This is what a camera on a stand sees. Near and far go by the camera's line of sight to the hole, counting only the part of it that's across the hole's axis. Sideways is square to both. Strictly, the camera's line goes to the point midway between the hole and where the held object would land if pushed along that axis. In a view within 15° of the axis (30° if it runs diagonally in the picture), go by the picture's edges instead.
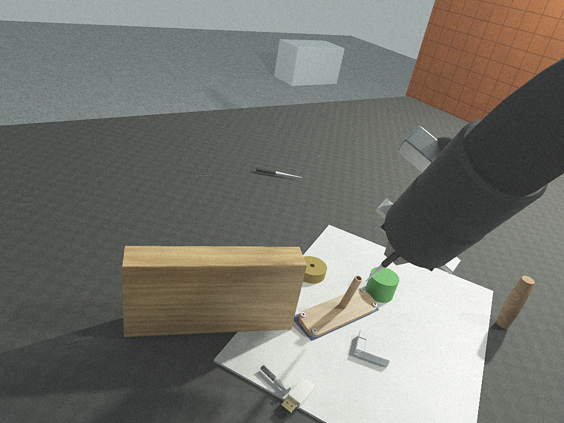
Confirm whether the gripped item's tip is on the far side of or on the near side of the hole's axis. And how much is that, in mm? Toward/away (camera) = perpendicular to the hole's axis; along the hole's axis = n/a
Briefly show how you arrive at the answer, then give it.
Tip at [365, 281], hole at [358, 278]
Gap along the axis ≈ 2.3 mm
Pushed straight in, it lands at [364, 282]
Its miss has a component of 0.4 px to the near side
Scale that way ≈ 0.59 px/mm
Offset = 0.4 / 0.59 = 0.7 mm
Answer: 0.7 mm to the near side
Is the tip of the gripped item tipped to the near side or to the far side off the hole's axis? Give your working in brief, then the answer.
If it were straight, the gripped item would be seen about 48° from end-on
It's seen about 30° from end-on
Its tail end leans 48 - 30 = 18° to the near side, so its tip points to the far side
Answer: Far side
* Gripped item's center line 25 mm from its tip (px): [374, 273]
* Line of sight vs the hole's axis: 47°
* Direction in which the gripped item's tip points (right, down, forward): [-0.22, 0.47, 0.86]
